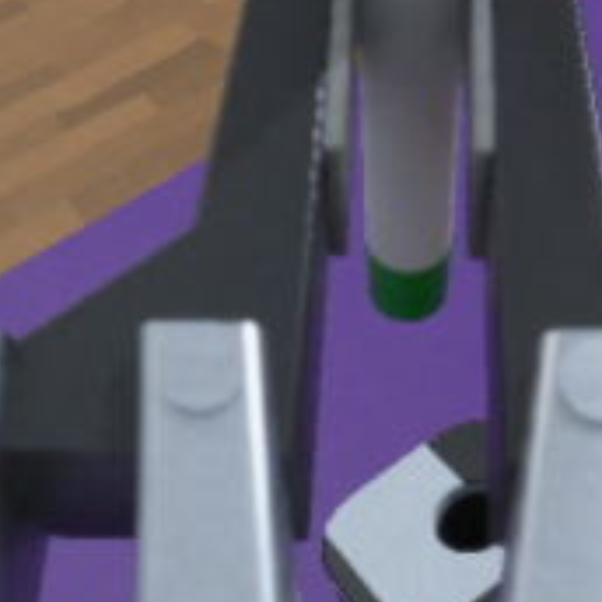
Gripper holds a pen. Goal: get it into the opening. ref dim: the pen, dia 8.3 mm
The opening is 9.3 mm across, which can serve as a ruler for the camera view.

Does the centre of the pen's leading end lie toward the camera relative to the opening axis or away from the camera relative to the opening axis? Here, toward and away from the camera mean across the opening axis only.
Away

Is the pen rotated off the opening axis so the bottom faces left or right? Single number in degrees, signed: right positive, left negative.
-9.4

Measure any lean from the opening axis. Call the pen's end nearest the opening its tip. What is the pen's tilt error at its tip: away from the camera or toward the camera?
The tip is off by 21.0° away from the camera.

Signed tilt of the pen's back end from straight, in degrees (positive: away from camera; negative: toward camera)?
-21.0°

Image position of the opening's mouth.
[473, 515]

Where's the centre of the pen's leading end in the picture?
[407, 290]

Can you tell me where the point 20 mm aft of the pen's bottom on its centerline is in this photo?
[409, 181]

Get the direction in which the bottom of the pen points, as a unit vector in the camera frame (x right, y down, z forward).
[-0.02, 0.63, 0.77]

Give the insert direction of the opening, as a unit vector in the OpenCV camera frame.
[0.24, 0.82, 0.53]

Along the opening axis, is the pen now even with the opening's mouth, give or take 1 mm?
No

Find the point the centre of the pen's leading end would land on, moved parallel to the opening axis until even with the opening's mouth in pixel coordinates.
[471, 483]

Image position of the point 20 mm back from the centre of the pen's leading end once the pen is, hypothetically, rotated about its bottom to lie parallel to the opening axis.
[357, 137]

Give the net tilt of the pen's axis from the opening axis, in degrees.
22.9°
